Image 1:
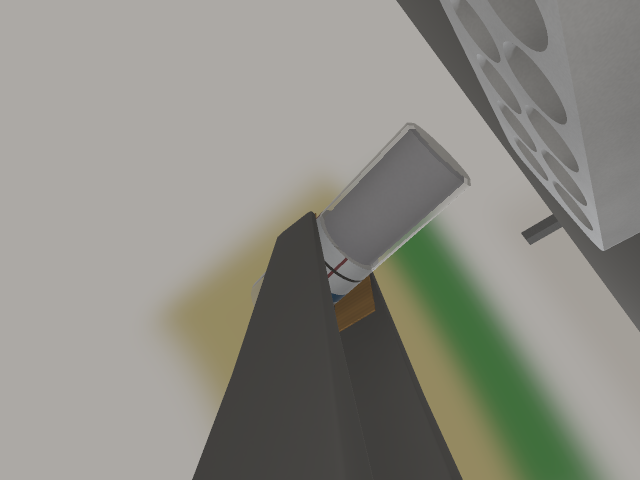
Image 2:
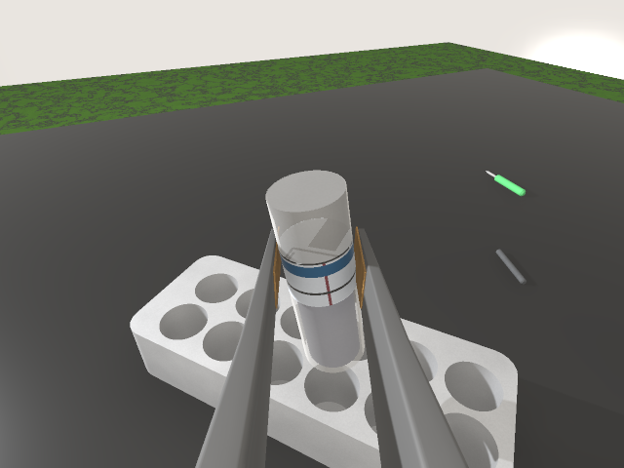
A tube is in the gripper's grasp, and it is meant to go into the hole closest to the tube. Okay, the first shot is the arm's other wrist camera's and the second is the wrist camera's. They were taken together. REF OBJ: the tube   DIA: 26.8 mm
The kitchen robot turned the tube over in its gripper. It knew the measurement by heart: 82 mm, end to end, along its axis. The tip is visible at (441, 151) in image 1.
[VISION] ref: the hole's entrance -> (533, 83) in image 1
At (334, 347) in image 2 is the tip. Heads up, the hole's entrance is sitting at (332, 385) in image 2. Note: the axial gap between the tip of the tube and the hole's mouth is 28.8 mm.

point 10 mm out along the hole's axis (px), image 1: (499, 108)
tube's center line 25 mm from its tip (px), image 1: (382, 207)
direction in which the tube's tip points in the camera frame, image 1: [0.63, -0.64, -0.45]
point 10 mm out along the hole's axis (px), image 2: (332, 373)
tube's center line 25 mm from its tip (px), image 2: (327, 309)
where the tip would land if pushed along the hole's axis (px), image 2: (332, 385)
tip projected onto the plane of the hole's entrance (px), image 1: (533, 83)
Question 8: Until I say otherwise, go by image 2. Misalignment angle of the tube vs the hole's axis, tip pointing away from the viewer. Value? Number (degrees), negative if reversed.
1
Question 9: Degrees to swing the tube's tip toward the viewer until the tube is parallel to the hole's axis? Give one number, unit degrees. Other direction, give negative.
1
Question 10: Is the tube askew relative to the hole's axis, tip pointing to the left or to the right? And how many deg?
right, 9°
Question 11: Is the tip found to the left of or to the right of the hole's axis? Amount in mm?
0.0 mm
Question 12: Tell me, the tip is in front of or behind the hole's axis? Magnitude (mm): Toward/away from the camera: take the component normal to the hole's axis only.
0.0 mm
